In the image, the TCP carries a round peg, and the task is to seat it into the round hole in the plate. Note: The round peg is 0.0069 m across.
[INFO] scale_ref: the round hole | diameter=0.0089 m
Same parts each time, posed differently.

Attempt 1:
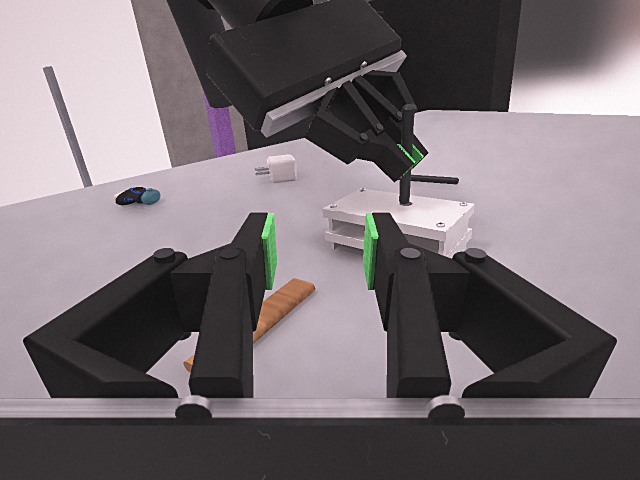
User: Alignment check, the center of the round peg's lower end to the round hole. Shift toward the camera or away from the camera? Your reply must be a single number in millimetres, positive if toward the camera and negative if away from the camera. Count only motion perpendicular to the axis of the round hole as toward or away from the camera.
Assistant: 0.4
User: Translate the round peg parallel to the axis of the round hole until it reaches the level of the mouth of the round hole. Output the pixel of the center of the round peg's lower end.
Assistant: (404, 203)
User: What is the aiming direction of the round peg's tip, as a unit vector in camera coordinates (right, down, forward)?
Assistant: [0.10, 0.76, 0.64]
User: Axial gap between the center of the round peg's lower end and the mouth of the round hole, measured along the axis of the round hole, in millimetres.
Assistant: 0.7 mm

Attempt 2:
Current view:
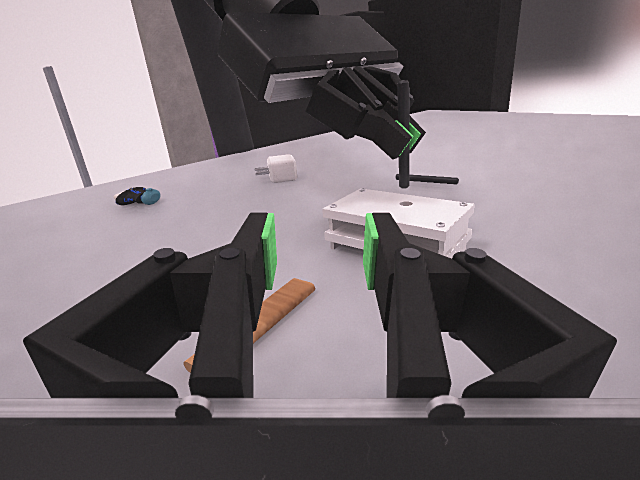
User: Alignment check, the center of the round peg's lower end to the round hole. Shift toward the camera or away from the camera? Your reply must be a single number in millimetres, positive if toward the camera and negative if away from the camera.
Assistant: 2.2
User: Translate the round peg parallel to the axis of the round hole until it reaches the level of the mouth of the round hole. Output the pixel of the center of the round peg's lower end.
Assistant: (404, 202)
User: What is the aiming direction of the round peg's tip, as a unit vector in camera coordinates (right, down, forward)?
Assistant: [0.10, 0.91, 0.40]
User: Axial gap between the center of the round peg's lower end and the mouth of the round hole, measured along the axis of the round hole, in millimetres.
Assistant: 10.7 mm

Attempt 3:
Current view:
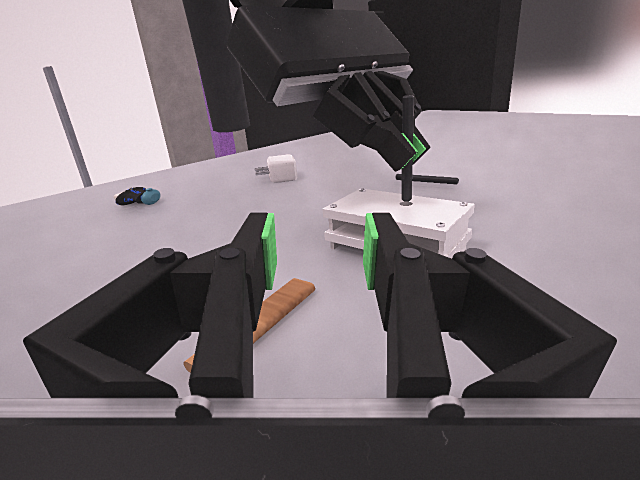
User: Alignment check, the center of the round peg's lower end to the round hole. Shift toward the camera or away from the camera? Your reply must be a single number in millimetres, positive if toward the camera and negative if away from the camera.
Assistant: -0.2
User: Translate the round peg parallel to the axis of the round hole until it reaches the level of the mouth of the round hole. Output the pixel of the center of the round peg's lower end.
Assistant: (406, 203)
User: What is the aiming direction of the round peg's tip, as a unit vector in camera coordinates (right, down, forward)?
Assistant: [0.07, 0.93, 0.36]
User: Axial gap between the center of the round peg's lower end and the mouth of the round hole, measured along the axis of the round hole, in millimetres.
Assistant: 2.3 mm

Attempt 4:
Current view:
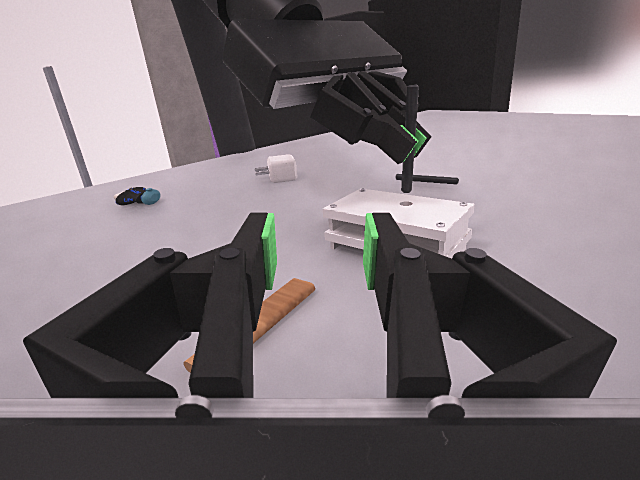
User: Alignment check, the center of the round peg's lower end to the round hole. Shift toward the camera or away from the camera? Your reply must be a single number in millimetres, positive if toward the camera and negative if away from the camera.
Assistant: -0.1
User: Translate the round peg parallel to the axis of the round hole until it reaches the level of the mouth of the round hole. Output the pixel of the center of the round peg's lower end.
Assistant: (406, 203)
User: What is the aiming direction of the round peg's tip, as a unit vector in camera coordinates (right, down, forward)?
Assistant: [0.02, 0.93, 0.37]
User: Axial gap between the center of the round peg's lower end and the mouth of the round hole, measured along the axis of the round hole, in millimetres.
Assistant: 8.2 mm

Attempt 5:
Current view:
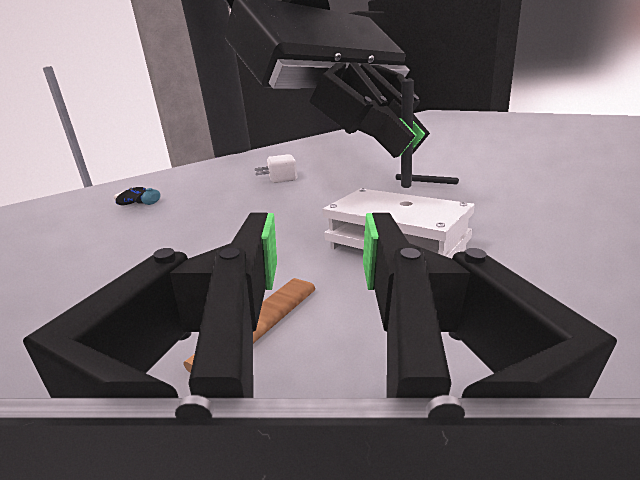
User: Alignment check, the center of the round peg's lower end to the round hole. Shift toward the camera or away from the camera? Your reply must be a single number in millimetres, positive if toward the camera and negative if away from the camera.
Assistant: 0.0
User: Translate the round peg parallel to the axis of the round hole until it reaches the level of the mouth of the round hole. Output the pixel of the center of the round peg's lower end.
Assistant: (406, 203)
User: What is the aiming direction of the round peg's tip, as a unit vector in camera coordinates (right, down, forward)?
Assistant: [0.08, 0.90, 0.42]
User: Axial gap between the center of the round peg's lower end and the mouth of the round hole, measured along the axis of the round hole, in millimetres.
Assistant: 11.6 mm

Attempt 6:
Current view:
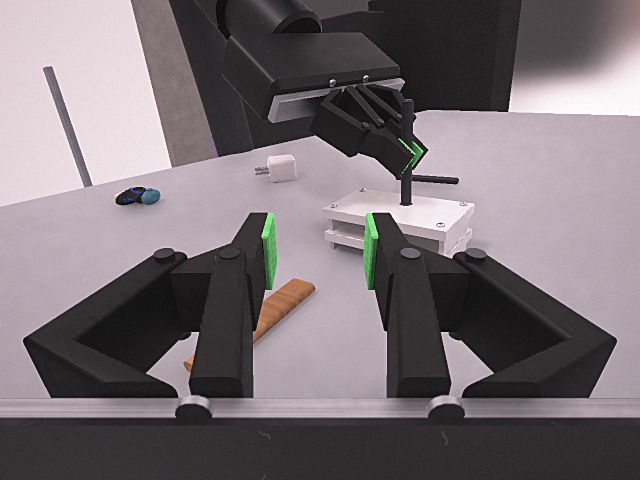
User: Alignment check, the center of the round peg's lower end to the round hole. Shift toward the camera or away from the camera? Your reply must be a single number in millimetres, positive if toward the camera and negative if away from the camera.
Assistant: 0.0
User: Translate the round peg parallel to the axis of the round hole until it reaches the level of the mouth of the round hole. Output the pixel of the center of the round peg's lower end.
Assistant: (406, 203)
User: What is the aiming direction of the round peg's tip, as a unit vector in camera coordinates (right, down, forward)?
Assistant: [0.08, 0.91, 0.41]
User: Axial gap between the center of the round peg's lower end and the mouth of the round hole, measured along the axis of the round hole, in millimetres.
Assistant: 0.1 mm

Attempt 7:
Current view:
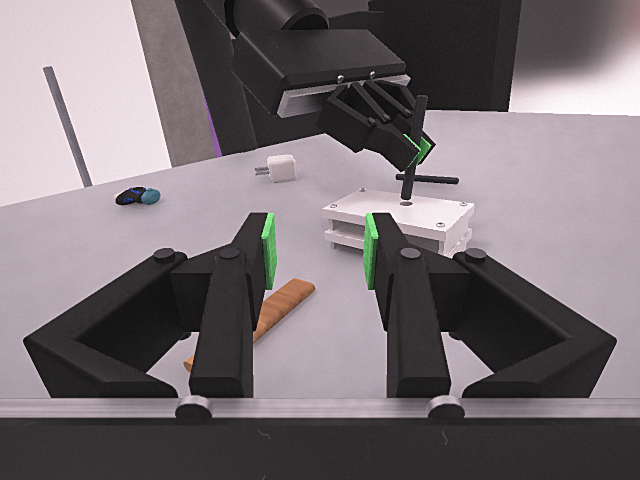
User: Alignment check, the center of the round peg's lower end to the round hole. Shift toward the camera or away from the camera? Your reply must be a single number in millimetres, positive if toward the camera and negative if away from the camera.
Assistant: 0.3
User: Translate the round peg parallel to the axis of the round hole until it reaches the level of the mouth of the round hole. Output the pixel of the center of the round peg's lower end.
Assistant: (405, 203)
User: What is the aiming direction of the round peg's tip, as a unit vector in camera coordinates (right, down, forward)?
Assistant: [-0.10, 0.96, 0.27]
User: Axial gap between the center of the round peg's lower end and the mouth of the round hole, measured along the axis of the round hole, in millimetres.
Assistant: 2.8 mm
